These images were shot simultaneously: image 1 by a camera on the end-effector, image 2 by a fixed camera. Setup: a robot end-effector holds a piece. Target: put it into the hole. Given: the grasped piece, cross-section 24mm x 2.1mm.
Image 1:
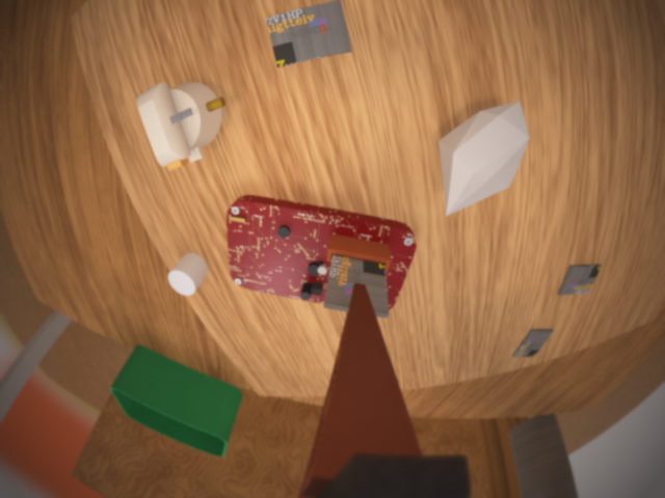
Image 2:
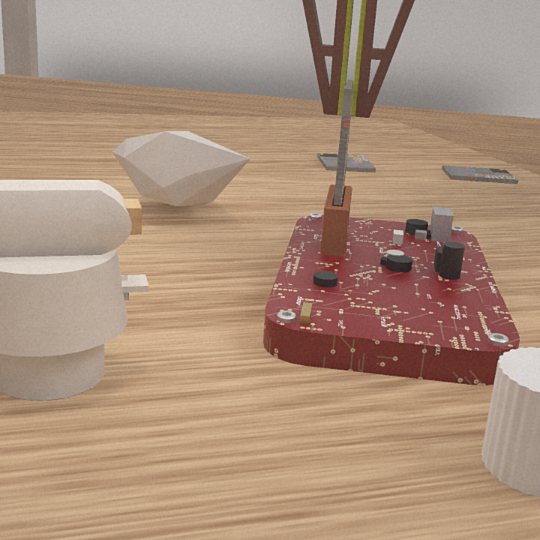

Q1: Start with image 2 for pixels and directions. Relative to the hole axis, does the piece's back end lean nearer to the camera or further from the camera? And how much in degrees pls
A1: 0°
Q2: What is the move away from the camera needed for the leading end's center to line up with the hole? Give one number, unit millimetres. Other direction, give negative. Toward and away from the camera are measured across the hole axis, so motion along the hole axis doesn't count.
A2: 0.0
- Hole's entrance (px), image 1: (358, 261)
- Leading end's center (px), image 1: (358, 261)
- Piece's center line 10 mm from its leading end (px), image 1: (357, 275)
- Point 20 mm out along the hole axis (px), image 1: (357, 290)
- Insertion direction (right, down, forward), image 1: [0.09, -0.54, 0.84]
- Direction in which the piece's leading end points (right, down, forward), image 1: [0.09, -0.54, 0.84]
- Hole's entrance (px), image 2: (339, 195)
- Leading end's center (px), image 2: (339, 195)
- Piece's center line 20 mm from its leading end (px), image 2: (345, 126)
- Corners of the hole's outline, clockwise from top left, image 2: (335, 186), (345, 186), (342, 206), (331, 205)
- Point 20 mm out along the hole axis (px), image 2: (345, 127)
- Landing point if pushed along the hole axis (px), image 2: (339, 195)
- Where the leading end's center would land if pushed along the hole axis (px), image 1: (358, 261)
